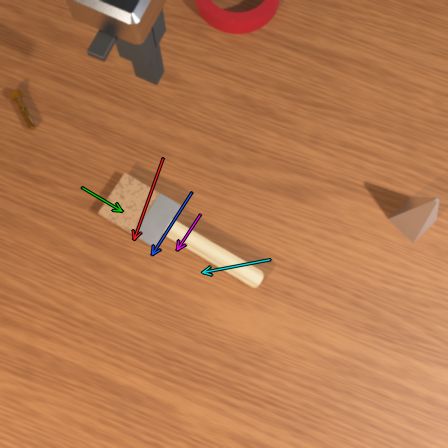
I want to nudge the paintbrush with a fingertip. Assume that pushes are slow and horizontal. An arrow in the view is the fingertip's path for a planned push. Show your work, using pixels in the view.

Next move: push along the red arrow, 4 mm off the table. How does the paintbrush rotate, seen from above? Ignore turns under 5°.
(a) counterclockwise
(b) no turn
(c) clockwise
Center of mass: (168, 227)
Path: (163, 158) to (134, 239)
Looking along the push, its line passes 31 mm right of the center of mass.
Pushing on the right turns it counterclockwise.
Answer: a
